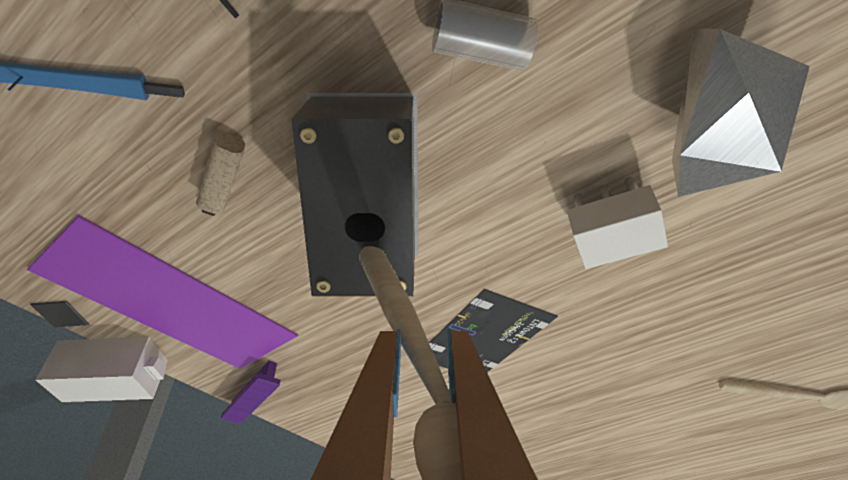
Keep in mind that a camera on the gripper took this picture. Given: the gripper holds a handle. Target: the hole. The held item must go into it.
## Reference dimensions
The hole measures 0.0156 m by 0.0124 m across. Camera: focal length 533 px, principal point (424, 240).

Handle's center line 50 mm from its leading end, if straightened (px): (354, 329)
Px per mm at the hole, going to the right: 2.6
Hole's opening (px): (364, 227)
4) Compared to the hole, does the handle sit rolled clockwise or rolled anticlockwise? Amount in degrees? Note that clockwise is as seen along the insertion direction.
Clockwise, 15°
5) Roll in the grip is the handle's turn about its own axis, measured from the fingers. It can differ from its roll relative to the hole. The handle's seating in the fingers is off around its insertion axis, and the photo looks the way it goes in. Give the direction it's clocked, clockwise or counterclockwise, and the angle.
clockwise, 15°
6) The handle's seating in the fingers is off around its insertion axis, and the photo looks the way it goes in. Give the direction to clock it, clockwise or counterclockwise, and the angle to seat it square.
counterclockwise, 15°
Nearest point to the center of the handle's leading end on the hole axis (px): (364, 228)
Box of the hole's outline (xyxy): [344, 212, 385, 242]
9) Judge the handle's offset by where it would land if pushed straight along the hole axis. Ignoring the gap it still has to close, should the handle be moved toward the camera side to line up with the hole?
Yes
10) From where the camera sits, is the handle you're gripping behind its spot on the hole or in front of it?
Behind
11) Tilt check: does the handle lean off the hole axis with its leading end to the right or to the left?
Left
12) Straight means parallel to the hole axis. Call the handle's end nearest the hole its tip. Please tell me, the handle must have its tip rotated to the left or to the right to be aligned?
To the right.
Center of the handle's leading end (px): (369, 251)
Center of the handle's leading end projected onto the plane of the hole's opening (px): (369, 249)
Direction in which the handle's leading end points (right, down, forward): [-0.32, -0.45, 0.84]
